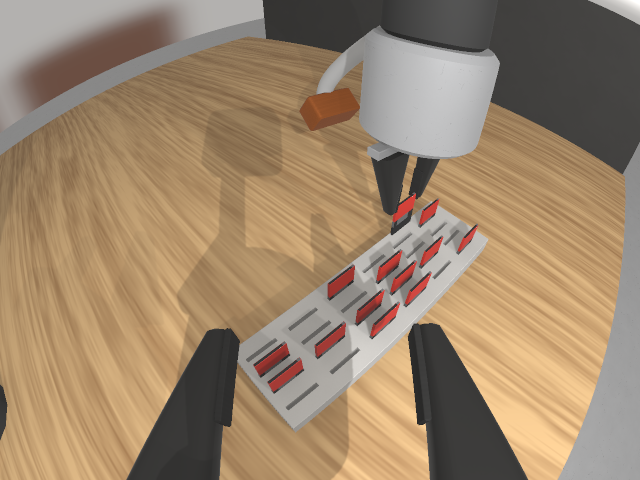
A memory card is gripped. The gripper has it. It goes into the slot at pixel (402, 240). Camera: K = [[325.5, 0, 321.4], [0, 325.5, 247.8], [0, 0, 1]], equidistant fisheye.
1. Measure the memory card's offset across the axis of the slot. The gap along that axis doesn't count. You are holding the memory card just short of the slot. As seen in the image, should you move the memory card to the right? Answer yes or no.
Yes

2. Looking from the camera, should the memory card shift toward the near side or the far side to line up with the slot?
Near side
